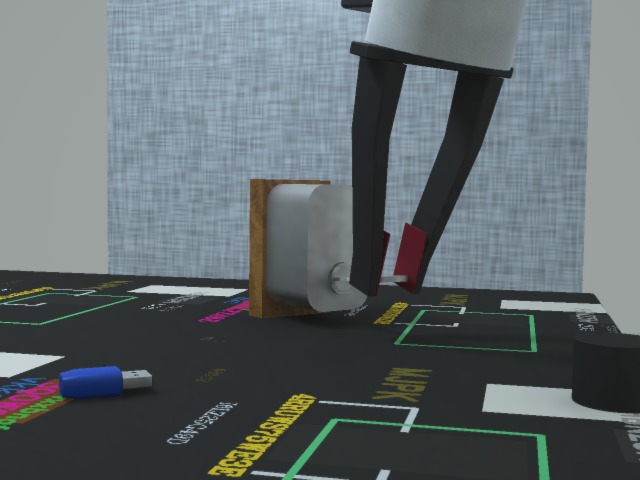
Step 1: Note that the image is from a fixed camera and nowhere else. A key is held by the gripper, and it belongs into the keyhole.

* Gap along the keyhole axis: 0.3 mm
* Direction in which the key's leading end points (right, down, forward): [-0.58, 0.04, 0.82]
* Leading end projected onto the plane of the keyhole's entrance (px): (335, 278)
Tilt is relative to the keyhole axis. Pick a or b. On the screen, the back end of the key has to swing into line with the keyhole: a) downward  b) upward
a
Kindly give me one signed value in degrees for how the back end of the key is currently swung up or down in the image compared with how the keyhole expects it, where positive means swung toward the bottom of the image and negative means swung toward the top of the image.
-6°
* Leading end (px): (335, 278)
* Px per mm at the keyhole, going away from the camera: 1.3
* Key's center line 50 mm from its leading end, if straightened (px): (389, 287)
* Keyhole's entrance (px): (344, 278)
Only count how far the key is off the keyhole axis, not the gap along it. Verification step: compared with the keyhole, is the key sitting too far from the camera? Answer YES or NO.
NO
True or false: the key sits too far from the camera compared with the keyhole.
False
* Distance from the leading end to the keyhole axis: 6.6 mm
